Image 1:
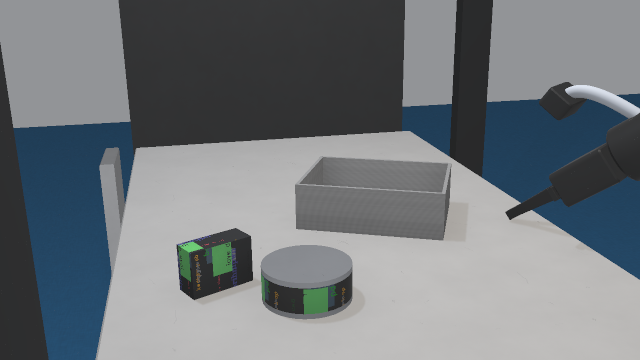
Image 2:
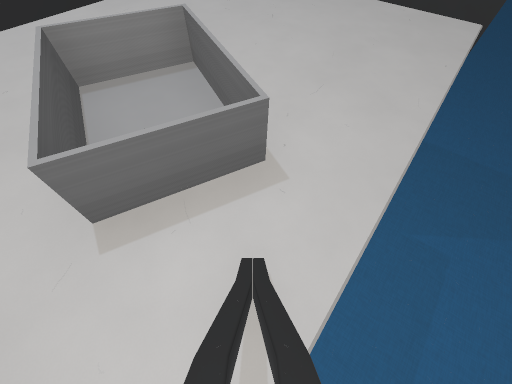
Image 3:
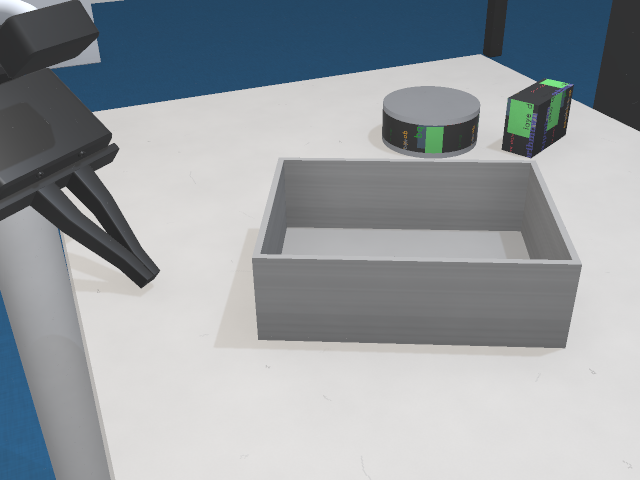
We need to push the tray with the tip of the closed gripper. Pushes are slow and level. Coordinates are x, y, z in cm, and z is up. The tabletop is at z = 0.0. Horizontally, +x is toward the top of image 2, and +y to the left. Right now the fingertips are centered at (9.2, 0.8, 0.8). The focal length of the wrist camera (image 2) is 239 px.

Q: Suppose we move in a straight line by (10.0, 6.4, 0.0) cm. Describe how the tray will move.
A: It slides along with almost no turn.
